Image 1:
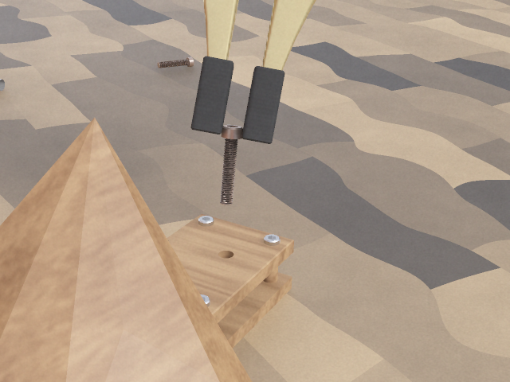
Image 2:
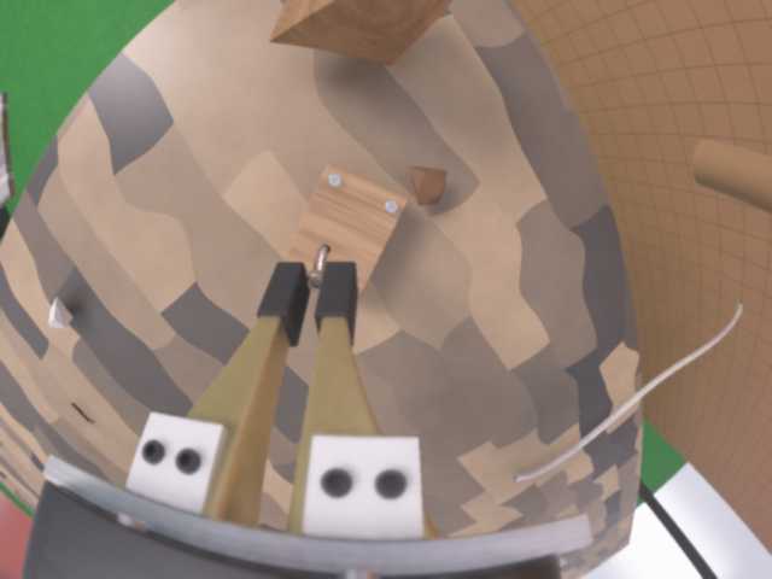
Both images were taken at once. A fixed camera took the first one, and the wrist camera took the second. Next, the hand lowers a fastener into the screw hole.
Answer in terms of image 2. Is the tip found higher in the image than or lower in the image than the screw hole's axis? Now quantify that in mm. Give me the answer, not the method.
5 mm higher

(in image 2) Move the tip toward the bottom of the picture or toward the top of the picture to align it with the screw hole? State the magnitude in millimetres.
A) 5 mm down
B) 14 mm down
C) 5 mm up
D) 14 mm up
A

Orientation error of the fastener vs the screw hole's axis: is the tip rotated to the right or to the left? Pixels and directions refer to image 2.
Right

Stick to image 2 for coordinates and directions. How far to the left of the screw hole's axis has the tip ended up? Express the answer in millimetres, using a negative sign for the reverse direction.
0

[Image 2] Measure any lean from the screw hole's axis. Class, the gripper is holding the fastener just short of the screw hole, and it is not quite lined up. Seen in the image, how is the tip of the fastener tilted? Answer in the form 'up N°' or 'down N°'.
up 10.4°
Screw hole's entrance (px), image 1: (226, 254)
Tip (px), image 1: (226, 203)
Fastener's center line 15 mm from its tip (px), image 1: (230, 154)
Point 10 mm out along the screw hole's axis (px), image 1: (226, 226)
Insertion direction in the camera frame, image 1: [-0.03, 0.91, 0.42]
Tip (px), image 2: (322, 250)
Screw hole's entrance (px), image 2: (325, 250)
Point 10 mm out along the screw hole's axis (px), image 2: (324, 256)
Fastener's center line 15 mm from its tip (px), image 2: (319, 270)
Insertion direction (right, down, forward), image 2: [-0.15, -0.35, 0.93]
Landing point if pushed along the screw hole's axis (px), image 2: (324, 239)
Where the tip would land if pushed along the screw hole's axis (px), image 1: (225, 261)
